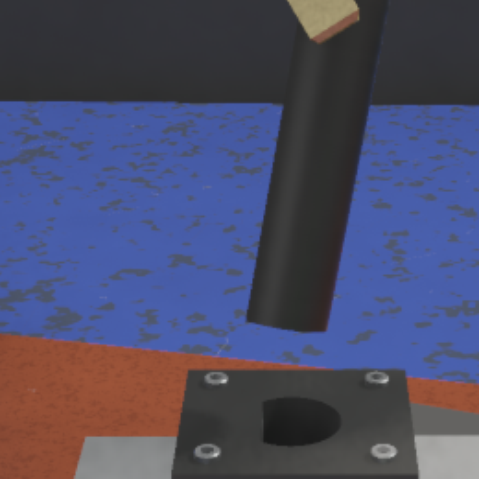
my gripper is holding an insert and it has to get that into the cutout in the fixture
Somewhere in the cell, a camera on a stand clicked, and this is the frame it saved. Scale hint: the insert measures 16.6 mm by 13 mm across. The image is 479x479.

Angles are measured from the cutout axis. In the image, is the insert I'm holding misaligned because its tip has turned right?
No
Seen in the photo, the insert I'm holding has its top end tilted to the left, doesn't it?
No
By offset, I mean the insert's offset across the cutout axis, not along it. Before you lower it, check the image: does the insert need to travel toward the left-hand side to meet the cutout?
No
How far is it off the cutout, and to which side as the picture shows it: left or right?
2.1 mm to the left
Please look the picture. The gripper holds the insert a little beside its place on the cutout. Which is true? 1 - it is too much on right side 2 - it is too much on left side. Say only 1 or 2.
2
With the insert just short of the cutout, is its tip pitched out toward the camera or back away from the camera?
Out toward the camera
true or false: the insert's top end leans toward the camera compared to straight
false
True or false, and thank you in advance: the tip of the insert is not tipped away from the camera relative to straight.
True
